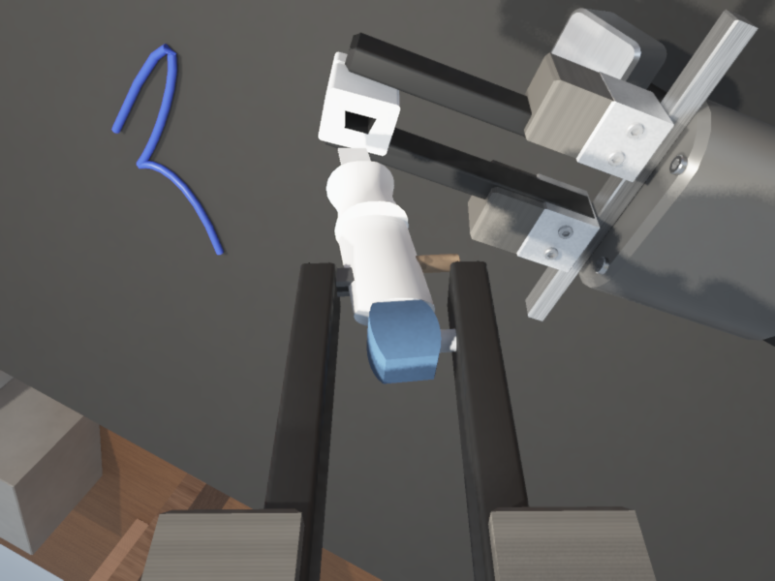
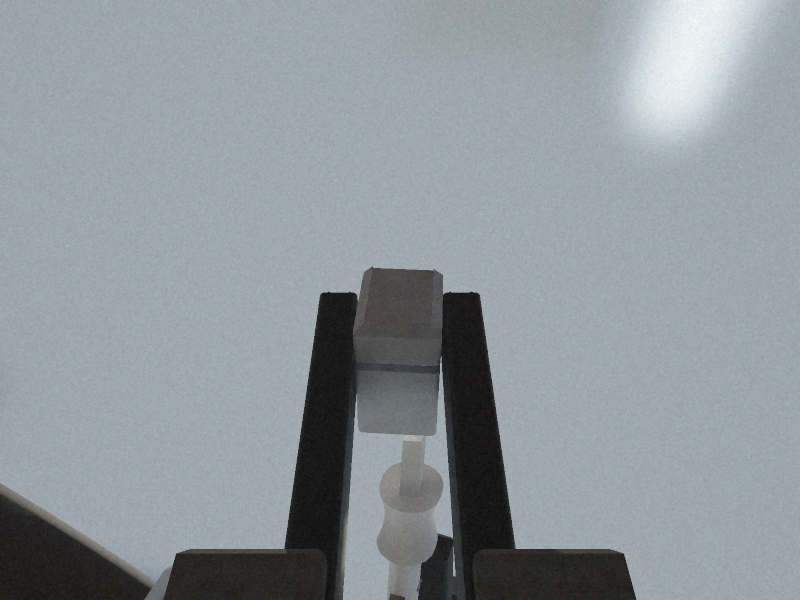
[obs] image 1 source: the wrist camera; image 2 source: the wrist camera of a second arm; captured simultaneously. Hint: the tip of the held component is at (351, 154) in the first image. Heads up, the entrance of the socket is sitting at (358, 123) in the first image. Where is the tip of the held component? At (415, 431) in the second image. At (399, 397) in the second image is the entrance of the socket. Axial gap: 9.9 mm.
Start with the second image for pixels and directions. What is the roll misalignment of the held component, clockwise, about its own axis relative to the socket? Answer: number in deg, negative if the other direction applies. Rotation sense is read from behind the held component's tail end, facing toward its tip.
-11

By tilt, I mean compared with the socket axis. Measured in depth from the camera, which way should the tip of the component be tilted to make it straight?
Toward the camera
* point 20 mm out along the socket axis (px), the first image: (355, 165)
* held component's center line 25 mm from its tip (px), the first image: (368, 217)
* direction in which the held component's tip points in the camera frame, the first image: [-0.18, -0.66, 0.73]
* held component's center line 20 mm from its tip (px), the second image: (409, 507)
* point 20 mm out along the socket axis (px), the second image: (399, 465)
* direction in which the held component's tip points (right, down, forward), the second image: [0.05, -0.88, -0.47]
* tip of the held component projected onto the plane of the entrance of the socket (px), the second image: (416, 396)
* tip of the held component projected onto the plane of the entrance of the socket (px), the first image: (353, 133)
